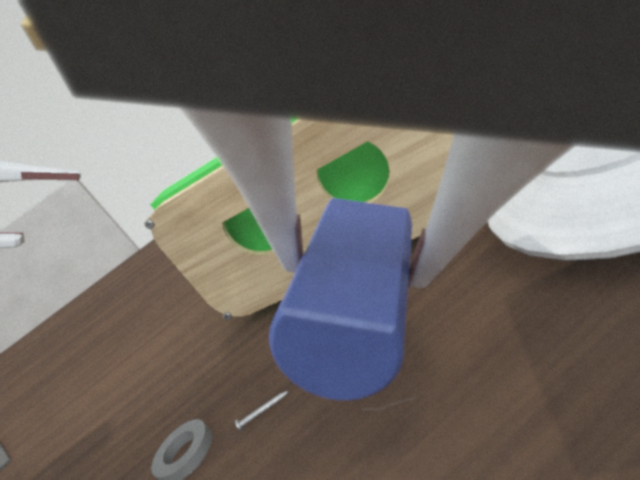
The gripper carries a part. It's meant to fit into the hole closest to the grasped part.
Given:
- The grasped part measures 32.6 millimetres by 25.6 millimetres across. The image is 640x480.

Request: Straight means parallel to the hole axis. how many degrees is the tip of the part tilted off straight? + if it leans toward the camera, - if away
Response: -3°
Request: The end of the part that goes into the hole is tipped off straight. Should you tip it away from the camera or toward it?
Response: toward
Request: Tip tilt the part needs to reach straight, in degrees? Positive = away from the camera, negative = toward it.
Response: -3°
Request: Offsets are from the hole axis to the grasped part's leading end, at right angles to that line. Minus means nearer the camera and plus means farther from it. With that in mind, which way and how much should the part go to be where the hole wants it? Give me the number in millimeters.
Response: +6.1 mm
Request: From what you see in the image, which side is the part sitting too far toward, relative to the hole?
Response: The right
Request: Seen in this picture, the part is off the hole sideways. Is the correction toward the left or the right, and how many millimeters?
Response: Toward the left, 8.4 mm
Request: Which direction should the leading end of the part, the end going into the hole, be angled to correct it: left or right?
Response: left
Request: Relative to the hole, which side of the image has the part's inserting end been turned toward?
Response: Right
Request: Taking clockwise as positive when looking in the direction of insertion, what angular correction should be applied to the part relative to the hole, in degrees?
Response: -36°
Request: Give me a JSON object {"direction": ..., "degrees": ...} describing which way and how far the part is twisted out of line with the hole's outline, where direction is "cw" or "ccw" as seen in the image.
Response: {"direction": "cw", "degrees": 36}
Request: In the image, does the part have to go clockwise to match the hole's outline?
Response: No.
